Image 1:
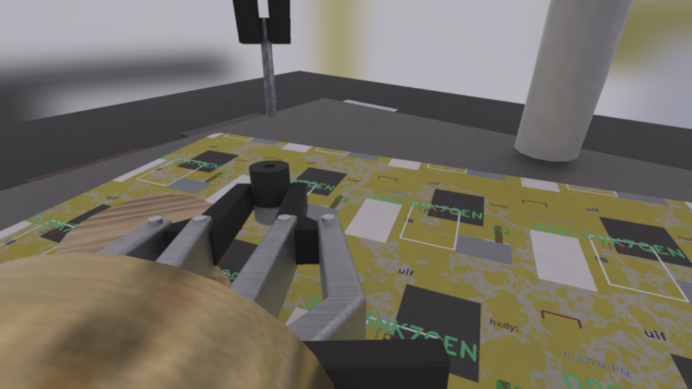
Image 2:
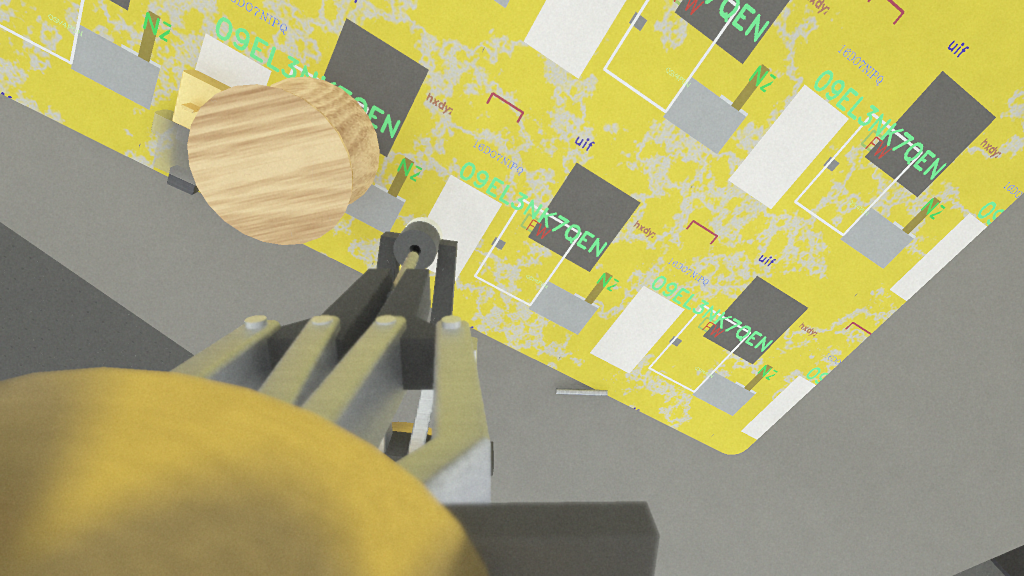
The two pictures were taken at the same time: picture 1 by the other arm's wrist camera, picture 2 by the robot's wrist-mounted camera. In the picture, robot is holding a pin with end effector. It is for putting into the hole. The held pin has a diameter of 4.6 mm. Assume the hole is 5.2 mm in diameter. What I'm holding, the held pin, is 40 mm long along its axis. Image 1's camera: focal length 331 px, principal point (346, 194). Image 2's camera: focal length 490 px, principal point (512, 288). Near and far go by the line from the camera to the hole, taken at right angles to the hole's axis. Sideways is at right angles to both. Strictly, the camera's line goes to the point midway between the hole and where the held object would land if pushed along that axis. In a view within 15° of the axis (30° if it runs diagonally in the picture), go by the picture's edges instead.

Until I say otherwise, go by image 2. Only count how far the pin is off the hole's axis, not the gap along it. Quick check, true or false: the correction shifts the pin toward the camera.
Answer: False
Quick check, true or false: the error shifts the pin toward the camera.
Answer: True
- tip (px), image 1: (272, 115)
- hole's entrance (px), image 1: (269, 165)
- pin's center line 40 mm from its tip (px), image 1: (264, 17)
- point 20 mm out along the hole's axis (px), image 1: (265, 123)
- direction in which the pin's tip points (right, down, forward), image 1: [-0.01, 0.91, 0.42]
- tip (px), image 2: (413, 257)
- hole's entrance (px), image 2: (414, 250)
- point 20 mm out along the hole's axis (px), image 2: (407, 263)
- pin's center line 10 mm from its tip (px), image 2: (409, 265)
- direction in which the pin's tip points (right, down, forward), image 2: [-0.04, -0.38, 0.93]
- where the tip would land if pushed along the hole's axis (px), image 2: (421, 242)
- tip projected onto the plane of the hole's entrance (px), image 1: (276, 163)
